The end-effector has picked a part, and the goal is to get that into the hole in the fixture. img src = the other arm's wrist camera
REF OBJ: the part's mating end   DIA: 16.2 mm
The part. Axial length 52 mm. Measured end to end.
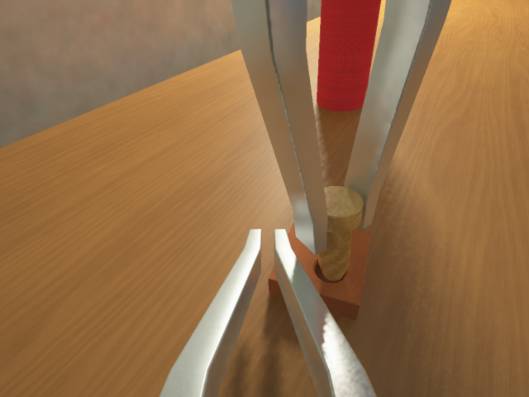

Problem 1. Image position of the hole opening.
[329, 269]

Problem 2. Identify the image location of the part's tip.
[333, 272]

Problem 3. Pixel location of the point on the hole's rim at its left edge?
[314, 266]

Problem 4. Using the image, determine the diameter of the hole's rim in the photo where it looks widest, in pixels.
31

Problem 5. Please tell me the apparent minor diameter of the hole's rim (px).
24

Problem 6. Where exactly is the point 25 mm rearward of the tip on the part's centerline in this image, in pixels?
[334, 241]

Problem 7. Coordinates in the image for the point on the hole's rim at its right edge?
[345, 271]

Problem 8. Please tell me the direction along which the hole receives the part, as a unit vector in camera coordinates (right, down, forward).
[0.06, 0.78, 0.62]

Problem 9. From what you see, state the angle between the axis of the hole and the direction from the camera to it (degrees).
39

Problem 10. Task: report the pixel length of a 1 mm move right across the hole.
1.8

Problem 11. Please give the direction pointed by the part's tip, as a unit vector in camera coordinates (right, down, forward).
[0.11, 0.79, 0.61]

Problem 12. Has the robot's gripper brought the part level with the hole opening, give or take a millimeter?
yes

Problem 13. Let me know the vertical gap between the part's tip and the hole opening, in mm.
0.4

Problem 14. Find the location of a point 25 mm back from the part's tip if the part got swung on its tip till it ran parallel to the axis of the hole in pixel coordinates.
[337, 241]

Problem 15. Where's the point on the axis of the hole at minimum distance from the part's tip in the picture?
[329, 268]

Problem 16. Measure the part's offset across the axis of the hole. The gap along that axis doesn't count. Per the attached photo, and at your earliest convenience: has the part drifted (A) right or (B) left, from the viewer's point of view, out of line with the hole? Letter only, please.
A

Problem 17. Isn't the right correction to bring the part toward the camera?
No

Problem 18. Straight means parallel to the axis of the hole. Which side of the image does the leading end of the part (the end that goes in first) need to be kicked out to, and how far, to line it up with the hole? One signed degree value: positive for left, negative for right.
3°
